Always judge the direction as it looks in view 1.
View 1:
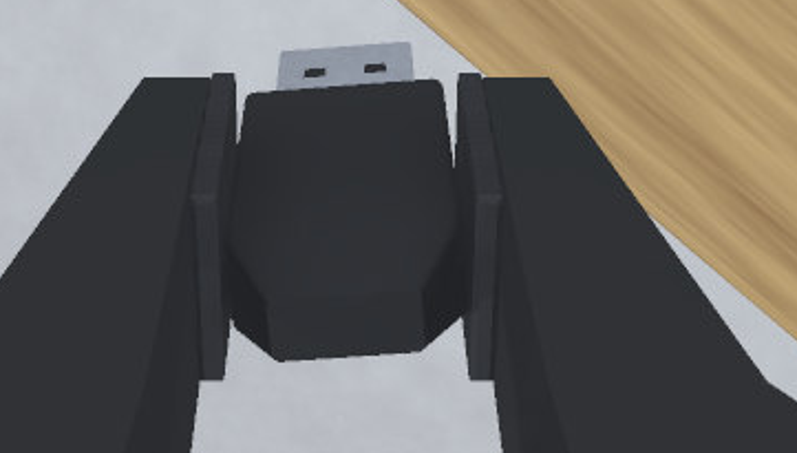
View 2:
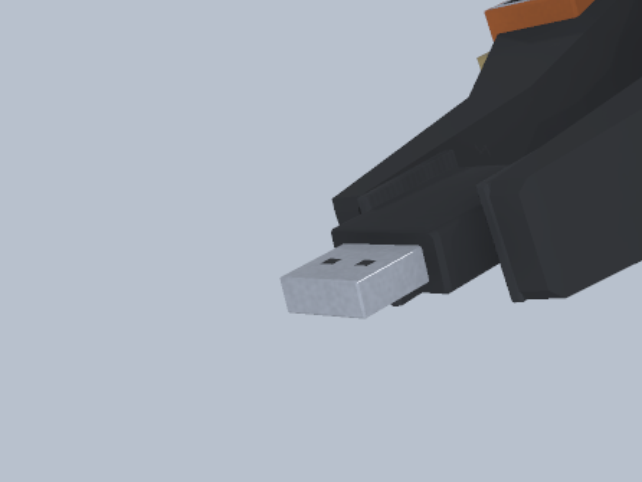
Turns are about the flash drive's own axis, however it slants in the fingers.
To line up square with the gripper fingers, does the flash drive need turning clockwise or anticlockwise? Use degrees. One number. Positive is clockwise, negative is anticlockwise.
+5
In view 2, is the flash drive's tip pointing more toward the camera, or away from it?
Toward
